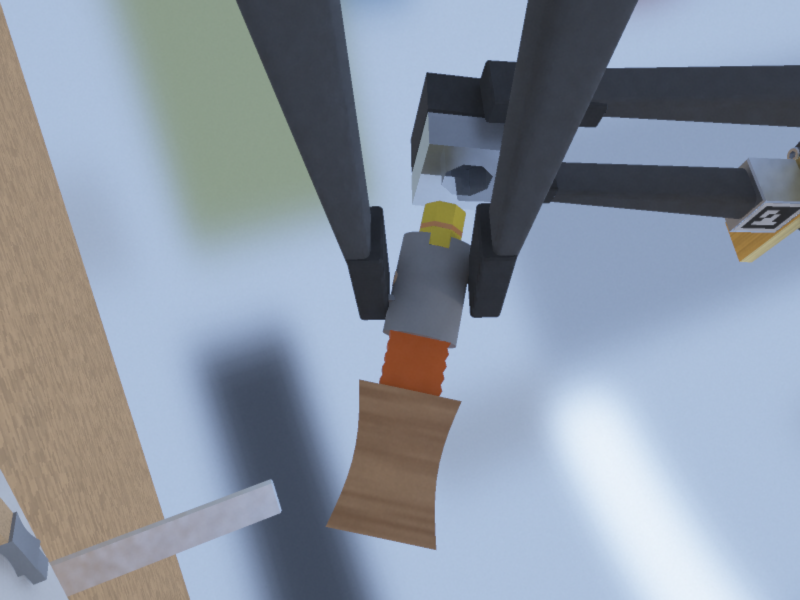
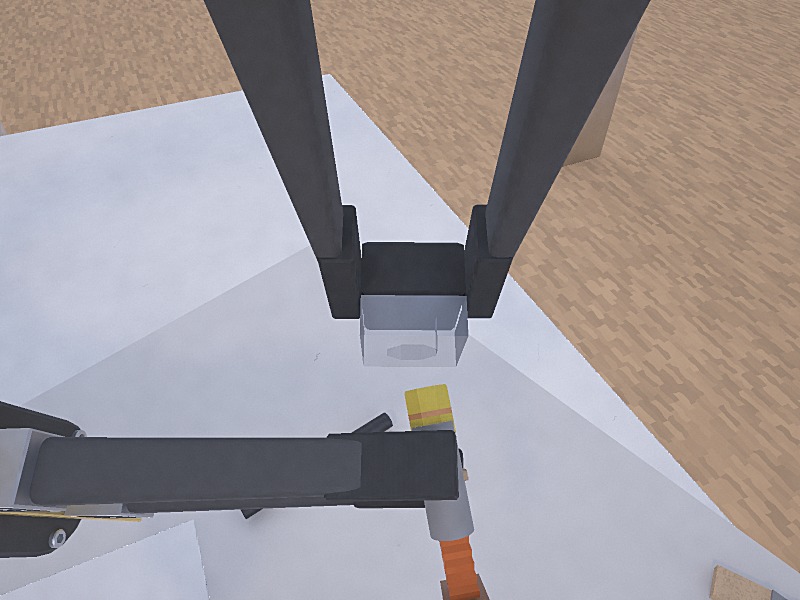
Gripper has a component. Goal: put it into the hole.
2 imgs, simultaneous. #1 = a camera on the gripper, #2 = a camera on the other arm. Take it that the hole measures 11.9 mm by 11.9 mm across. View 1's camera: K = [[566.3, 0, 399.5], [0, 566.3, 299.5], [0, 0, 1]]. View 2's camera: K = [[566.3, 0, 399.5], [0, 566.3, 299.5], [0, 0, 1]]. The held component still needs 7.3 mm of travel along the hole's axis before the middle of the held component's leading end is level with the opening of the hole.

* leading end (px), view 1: [444, 211]
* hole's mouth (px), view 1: [467, 180]
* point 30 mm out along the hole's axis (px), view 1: [474, 287]
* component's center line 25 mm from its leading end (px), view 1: [426, 305]
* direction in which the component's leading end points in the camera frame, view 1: [0.20, -0.94, 0.29]
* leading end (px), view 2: [425, 388]
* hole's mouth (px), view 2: [411, 352]
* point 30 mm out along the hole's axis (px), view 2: [413, 484]
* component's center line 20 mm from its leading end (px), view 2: [441, 472]
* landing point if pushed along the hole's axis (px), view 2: [424, 359]
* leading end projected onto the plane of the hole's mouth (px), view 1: [443, 187]
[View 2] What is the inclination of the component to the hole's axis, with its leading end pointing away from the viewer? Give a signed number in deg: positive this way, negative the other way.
-11.3
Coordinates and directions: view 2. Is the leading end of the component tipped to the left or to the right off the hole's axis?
left
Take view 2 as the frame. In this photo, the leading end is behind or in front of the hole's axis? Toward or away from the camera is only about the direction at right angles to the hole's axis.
behind
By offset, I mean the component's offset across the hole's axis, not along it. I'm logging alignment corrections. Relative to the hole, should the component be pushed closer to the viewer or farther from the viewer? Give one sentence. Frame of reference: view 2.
It should be pushed closer to the viewer.
